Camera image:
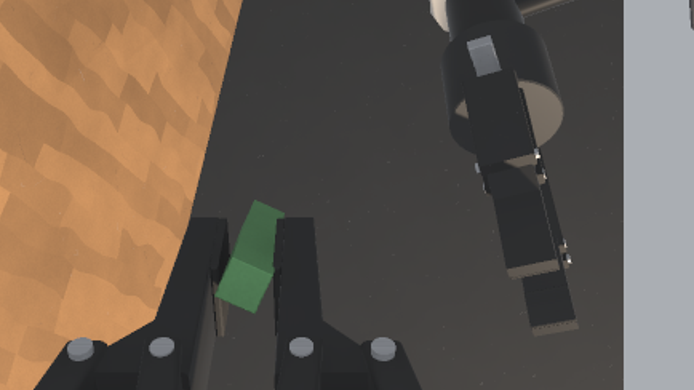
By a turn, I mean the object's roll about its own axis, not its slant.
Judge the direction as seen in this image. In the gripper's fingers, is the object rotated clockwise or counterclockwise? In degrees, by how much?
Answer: clockwise, 25°
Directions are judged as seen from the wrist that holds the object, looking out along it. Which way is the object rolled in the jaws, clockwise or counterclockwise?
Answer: clockwise
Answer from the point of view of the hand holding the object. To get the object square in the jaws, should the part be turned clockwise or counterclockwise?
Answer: counterclockwise
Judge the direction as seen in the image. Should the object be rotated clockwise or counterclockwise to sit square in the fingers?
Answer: counterclockwise
